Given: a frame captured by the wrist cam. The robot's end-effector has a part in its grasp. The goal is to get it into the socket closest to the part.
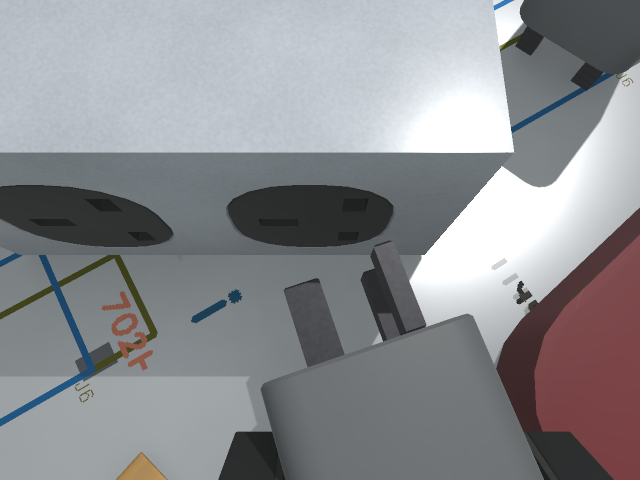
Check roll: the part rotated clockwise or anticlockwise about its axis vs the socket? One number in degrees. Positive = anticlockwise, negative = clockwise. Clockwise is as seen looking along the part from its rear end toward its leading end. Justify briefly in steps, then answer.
Across its leading end, its midline runs from (283, 290) to (382, 258)
Matched to the socket, that would run from (283, 290) to (382, 258)
So it's rolled about 0°
=> 0
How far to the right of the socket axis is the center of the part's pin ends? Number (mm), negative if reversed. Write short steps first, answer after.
Leading end at (333, 274), socket at (310, 222)
Gap along the axis ≈ 13.1 mm
Pushed straight in, it lands at (332, 217)
Its miss has a component of 22.0 px to the right
Scale that way ≈ 4.31 px/mm
Offset = 22.0 / 4.31 = 5.1 mm
=> 5.1
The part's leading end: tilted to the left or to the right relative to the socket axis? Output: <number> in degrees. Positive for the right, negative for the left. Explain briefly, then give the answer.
Leading end at (333, 274)
30 mm back along its center line: (381, 412)
If it were straight, that would be at (335, 419)
The difference has a component of 46.8 px to the right
At about 4.98 px/mm, that's 46.8 / 4.98 = 9.4 mm
Its rear end leans asin(9.4 / 30) = 18° that way, so its leading end points to the left
=> -18
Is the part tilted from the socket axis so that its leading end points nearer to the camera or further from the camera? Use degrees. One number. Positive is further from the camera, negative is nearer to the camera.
0
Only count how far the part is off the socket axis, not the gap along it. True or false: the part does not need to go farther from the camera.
False
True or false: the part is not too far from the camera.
True
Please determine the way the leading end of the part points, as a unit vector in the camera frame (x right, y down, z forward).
[-0.31, -0.91, 0.29]
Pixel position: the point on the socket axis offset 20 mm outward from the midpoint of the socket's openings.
(310, 307)
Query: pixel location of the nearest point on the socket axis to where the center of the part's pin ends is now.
(310, 277)
